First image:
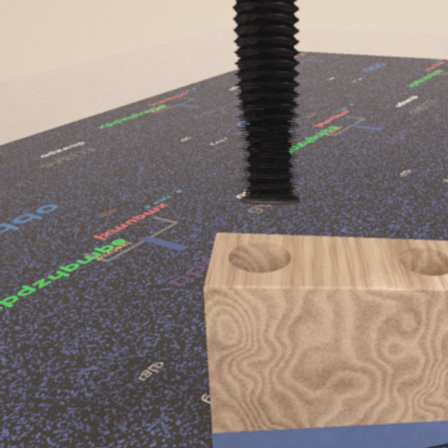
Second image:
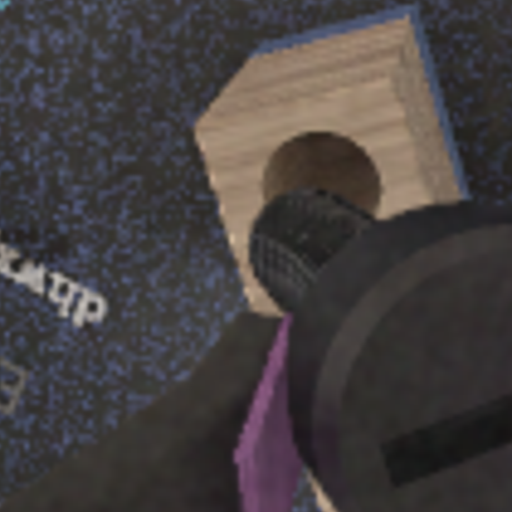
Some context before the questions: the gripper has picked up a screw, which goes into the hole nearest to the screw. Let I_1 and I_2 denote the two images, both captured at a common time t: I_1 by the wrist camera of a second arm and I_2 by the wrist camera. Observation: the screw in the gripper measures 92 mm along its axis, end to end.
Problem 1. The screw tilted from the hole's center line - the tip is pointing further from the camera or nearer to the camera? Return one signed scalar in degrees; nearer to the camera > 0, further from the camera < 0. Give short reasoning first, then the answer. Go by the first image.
If it were straight, the screw would be seen about 65° from end-on
It's seen about 85° from end-on
Its rear end leans 85 - 65 = 20° further from the camera, so its tip points nearer to the camera
Final answer: 20

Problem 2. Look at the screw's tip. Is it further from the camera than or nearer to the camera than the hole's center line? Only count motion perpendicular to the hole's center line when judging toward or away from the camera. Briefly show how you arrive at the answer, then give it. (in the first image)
The first image: tip at [270, 202], hole at [260, 256]
The second image: tip at [306, 246], hole at [321, 188]
Let g be the gap along the axis, d the offset away from the first image's camera, and s the offset to the right in the first image
s ≈ 3.1 mm
In the first image it looks 17.8 mm out along the axis: 0.86 g + 0.5 d = 17.8
In the second image it looks 1.0 mm across the axis (right is positive): 0.79 d + 0.61 s = 1.0
Solving: g = 21.4 mm, d = -1.1 mm
Final answer: Nearer

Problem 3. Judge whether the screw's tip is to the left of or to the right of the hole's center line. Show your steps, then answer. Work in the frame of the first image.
Tip at [270, 202], hole at [260, 256]
Gap along the axis ≈ 21.4 mm
Pushed straight in, it lands at [269, 258]
Its miss has a component of 9.4 px to the right
Scale that way ≈ 3.0 px/mm
Offset = 9.4 / 3.0 = 3.1 mm
Final answer: Right

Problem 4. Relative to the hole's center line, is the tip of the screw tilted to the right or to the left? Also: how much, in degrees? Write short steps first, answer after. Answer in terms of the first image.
Tip at [270, 202]
50 mm back along its center line: [267, 40]
If it were straight, that would be at [272, 40]
The difference has a component of 4.9 px to the left
At about 3.54 px/mm, that's 4.9 / 3.54 = 1.4 mm
Its rear end leans asin(1.4 / 50) = 2° that way, so its tip points to the right
Final answer: Right, 2 degrees
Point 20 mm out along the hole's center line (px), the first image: [260, 204]
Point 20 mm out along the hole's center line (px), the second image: [308, 223]
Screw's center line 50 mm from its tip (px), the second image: [392, 319]
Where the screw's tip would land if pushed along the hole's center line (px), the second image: [320, 207]
